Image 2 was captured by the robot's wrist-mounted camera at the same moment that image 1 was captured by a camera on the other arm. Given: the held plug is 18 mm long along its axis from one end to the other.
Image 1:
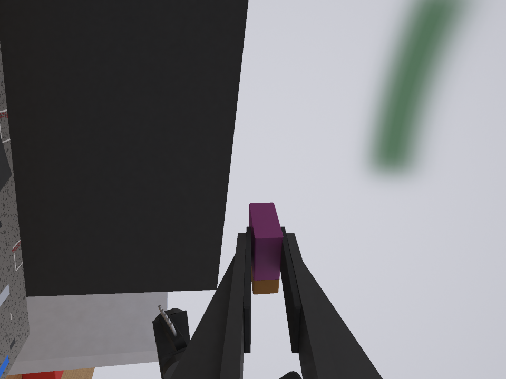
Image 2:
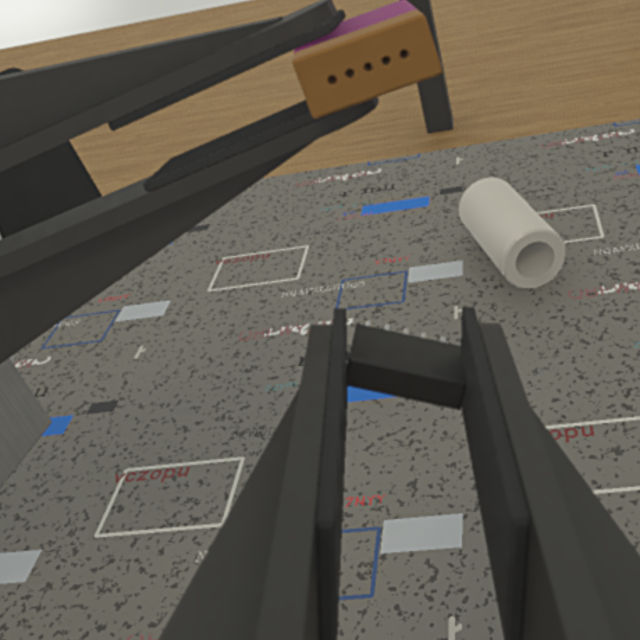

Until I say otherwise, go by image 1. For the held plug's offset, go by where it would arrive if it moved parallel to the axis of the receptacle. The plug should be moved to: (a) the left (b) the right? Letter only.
b
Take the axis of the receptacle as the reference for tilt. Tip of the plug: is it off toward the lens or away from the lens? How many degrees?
Away from the lens, 4°
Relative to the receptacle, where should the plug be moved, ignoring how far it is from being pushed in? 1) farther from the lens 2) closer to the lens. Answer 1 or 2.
1
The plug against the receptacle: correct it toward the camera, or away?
away
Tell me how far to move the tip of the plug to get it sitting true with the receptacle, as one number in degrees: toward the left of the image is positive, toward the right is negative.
-10°
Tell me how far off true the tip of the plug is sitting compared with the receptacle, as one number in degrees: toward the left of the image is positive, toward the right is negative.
10°
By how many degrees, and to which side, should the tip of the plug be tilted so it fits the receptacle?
10° to the right
